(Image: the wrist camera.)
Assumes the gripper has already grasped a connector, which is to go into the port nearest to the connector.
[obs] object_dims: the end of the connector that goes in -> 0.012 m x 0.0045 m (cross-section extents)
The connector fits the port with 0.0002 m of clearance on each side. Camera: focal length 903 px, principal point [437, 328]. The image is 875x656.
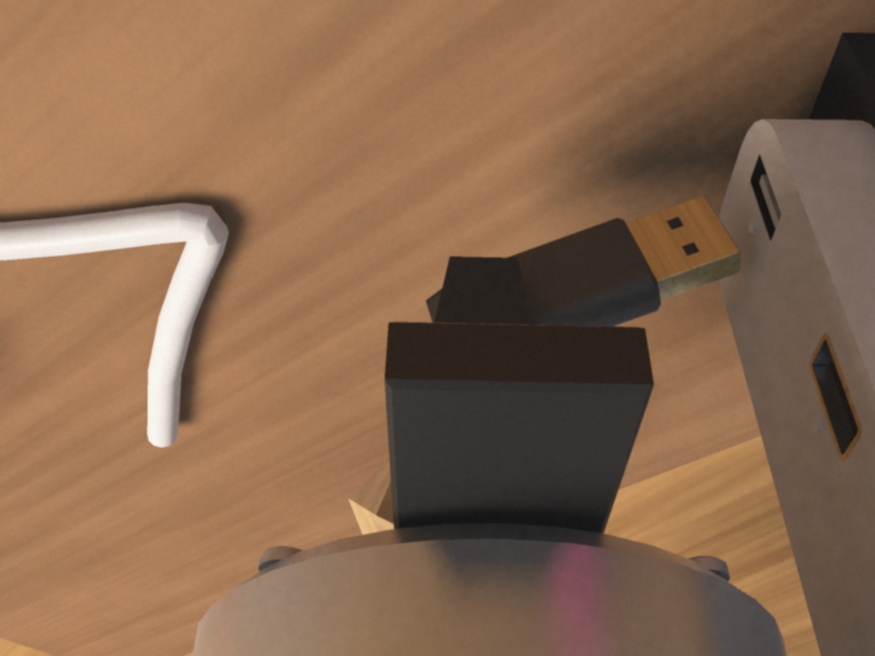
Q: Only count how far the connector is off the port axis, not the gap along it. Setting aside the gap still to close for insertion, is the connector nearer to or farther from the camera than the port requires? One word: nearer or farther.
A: farther

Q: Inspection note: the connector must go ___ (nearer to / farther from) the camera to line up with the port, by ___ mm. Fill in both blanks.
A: Nearer to, 6.7 mm

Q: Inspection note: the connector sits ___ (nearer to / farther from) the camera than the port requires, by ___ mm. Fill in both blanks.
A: Farther from, 6.7 mm

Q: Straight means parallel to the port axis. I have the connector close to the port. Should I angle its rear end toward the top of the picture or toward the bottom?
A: Top

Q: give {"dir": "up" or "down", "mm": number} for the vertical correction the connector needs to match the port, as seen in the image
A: {"dir": "up", "mm": 4.9}
